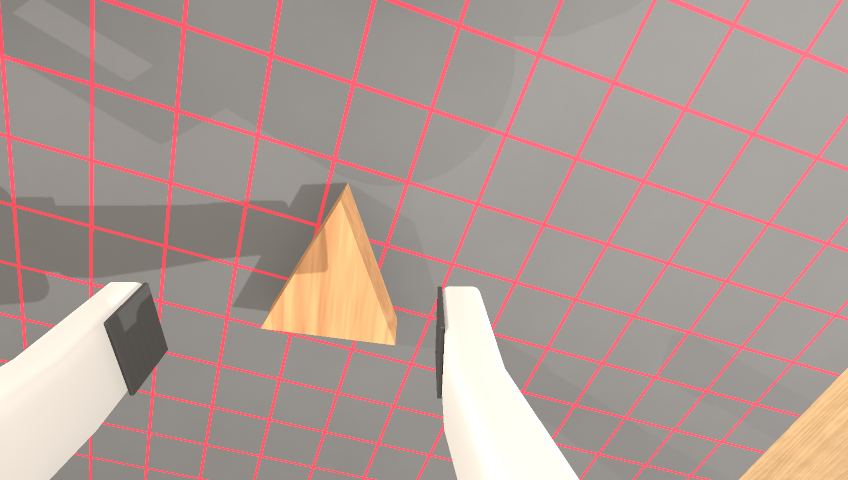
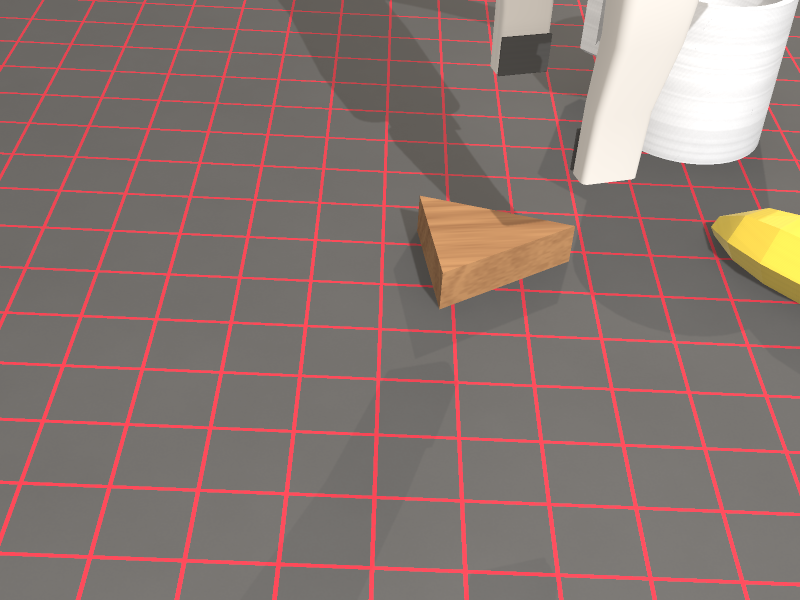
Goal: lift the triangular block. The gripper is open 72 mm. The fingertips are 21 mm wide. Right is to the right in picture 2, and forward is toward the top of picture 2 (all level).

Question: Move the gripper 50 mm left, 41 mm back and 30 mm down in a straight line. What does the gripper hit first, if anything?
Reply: Nothing
